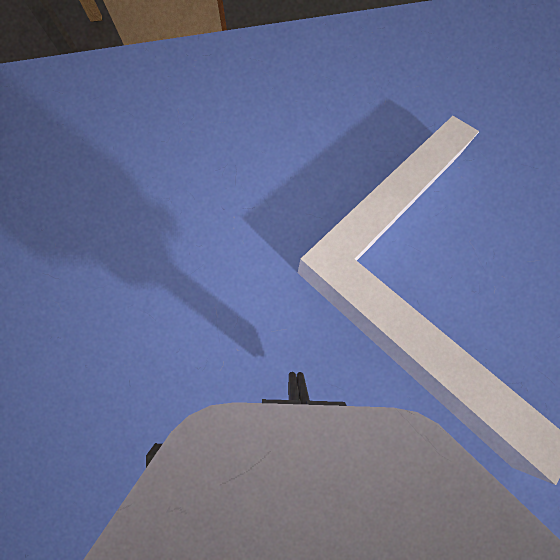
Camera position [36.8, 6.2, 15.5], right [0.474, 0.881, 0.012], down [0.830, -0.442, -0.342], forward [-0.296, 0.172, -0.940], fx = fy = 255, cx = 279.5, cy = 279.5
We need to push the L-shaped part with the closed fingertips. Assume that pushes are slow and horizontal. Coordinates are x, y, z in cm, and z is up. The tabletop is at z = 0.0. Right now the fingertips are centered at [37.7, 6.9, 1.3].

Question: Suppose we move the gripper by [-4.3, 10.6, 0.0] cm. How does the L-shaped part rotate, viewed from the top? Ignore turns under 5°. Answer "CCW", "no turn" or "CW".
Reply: CW
